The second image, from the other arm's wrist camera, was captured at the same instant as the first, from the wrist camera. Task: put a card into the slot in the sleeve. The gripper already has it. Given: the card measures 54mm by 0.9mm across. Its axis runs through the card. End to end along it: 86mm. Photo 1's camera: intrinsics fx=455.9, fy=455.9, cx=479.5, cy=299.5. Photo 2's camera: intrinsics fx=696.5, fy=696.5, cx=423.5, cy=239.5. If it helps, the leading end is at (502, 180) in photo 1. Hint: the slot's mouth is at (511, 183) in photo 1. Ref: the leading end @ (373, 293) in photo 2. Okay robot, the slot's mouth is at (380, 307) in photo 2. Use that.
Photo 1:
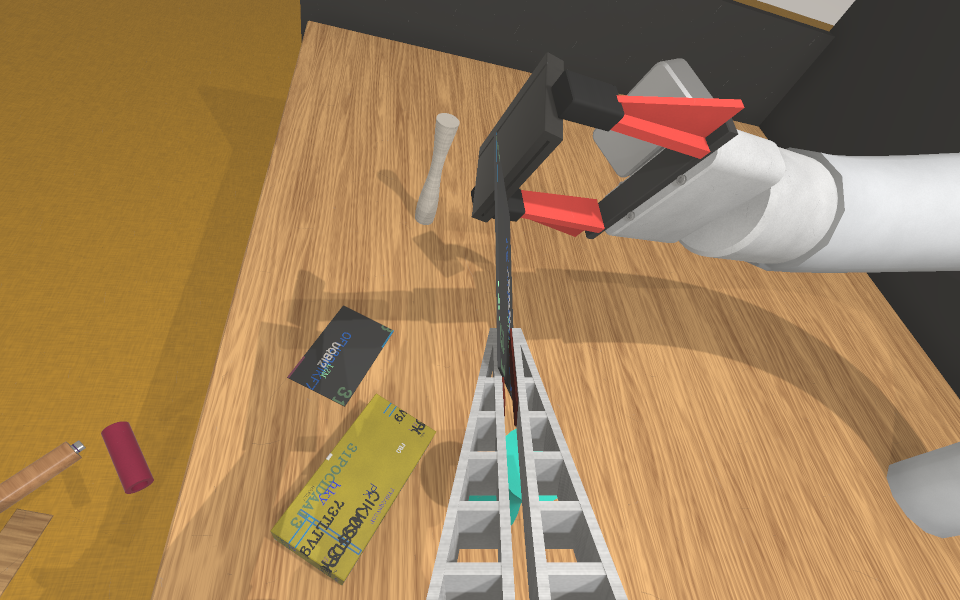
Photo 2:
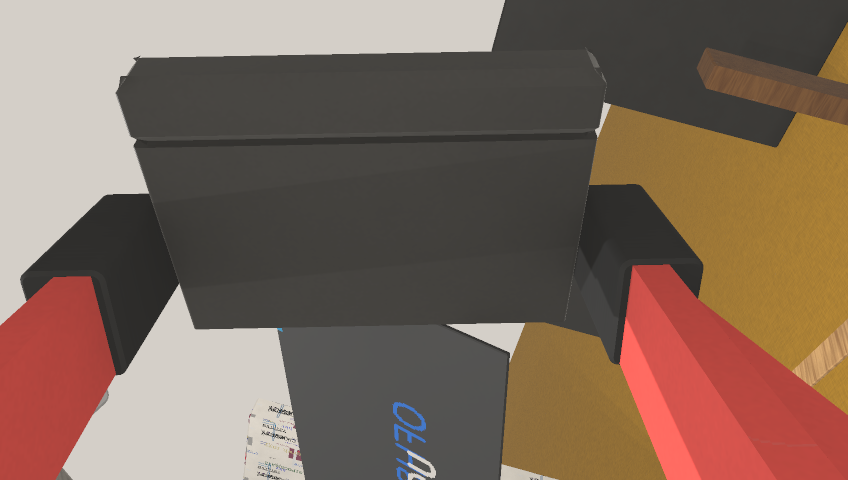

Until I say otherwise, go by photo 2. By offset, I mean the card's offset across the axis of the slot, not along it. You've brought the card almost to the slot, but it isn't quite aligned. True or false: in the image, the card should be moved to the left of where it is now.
False
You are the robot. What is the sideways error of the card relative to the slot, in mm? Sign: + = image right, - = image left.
-1 mm
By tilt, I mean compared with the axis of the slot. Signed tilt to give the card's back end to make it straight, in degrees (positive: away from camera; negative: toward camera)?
+6°
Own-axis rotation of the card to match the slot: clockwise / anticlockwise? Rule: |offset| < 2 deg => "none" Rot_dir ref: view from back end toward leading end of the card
clockwise
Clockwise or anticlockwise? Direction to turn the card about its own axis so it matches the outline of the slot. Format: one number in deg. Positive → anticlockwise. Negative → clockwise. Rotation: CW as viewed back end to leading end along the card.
-35
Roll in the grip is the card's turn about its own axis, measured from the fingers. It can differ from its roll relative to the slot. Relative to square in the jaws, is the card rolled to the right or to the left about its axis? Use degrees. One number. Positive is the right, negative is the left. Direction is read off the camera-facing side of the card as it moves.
-9
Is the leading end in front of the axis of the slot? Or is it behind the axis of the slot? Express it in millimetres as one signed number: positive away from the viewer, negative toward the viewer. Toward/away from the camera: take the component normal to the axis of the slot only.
5
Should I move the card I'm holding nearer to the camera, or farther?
I should move it nearer.
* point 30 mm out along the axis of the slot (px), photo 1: (507, 243)
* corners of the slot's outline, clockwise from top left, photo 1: (545, 142), (548, 143), (484, 215), (482, 214)
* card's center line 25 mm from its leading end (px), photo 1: (504, 232)
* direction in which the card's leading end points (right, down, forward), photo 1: [0.00, -0.92, 0.40]
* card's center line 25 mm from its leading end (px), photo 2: (380, 391)
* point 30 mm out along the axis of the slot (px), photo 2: (388, 412)
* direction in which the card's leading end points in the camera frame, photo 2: [-0.02, -0.82, -0.58]
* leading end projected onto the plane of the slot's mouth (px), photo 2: (373, 286)
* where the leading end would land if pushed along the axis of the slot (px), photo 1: (503, 176)
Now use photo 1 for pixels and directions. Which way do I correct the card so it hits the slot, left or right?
right
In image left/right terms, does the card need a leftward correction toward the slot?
No
